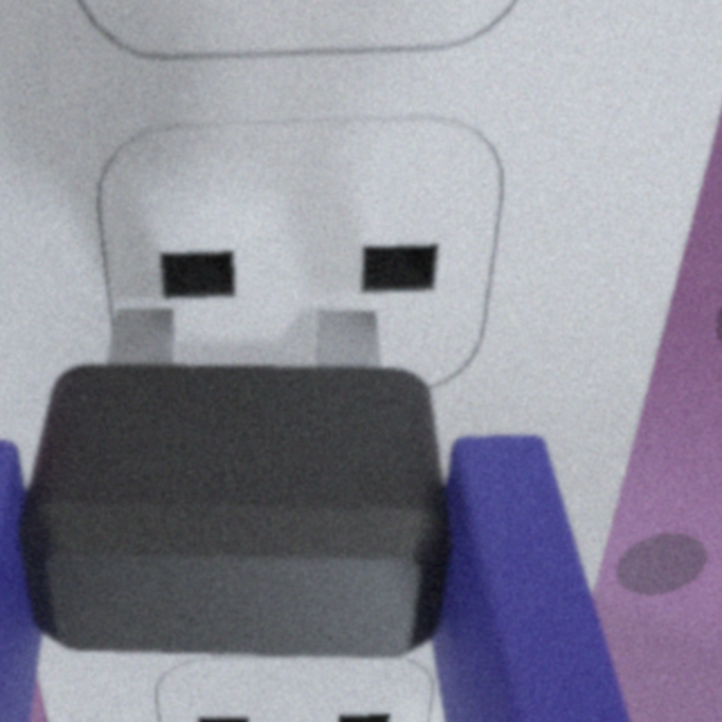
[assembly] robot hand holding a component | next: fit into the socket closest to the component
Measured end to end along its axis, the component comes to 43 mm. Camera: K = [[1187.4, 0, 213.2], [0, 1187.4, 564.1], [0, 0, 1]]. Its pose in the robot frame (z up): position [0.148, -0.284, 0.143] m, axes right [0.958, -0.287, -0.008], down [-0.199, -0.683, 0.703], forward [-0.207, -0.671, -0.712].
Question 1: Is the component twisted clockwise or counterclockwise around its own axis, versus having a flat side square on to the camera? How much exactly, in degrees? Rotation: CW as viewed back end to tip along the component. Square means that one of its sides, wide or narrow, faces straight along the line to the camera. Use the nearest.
Counterclockwise, 2 deg

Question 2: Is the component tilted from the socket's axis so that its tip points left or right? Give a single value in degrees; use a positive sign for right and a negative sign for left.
2

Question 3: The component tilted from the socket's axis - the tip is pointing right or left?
Right

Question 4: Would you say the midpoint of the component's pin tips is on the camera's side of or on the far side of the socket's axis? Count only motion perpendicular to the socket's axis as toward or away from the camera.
Far side

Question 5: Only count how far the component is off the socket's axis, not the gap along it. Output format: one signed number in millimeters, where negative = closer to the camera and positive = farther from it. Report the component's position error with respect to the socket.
4

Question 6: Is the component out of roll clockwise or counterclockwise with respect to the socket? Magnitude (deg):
Clockwise, 1 deg

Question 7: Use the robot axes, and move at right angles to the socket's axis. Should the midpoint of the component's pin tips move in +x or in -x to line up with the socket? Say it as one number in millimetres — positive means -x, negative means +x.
-7

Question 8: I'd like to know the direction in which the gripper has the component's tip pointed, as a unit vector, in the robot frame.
[0.04, -0.01, -1.00]

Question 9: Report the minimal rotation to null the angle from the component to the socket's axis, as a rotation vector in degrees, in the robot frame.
[1, 2, 0]

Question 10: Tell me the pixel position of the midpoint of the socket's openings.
[298, 272]

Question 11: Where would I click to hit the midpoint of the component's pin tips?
[246, 322]

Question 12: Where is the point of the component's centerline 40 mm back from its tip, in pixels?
[233, 579]

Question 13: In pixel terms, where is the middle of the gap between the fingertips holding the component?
[235, 532]

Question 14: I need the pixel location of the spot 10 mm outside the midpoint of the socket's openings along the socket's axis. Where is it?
[302, 323]

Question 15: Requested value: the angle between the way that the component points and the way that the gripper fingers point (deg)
2 deg

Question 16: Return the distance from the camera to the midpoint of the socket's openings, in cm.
13.4 cm

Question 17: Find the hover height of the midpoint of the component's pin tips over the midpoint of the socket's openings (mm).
3 mm

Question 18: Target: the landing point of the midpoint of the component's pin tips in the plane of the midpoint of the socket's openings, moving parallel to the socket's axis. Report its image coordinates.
[245, 306]

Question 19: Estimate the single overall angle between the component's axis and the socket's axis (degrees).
2 deg
